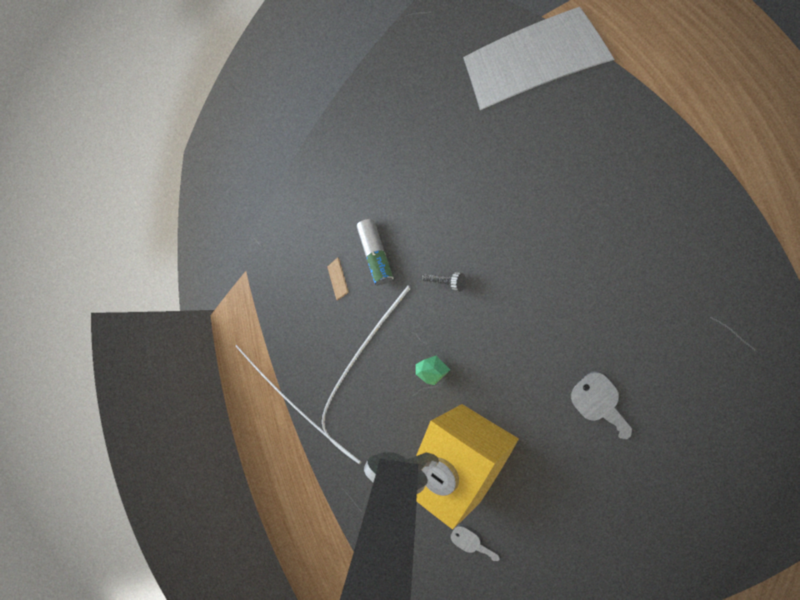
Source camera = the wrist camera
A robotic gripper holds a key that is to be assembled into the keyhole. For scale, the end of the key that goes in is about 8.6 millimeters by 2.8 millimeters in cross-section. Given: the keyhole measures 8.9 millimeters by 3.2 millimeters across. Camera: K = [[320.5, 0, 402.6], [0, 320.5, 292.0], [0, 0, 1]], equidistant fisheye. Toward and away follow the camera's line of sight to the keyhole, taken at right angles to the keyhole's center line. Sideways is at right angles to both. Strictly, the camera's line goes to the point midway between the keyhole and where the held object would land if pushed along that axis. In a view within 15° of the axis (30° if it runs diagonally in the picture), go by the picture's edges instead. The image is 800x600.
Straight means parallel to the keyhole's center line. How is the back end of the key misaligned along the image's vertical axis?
Tilted up

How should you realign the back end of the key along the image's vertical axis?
Tilt it down

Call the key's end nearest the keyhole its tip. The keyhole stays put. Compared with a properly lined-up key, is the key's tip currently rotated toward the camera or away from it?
The tip is rotated 12° away from the camera.

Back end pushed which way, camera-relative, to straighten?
Away from the camera.

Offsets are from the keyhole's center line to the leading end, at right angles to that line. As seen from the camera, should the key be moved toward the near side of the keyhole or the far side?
far

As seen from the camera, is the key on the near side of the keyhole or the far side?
near

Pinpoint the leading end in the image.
[434, 457]

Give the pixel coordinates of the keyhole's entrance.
[437, 478]

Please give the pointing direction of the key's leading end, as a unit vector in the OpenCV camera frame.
[0.58, 0.20, 0.79]

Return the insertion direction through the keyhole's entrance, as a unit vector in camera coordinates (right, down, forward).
[0.65, 0.00, 0.76]

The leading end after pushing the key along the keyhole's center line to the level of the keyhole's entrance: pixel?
[456, 443]

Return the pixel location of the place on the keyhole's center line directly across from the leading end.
[416, 493]

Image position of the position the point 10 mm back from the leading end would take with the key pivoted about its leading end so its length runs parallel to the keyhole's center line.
[422, 465]
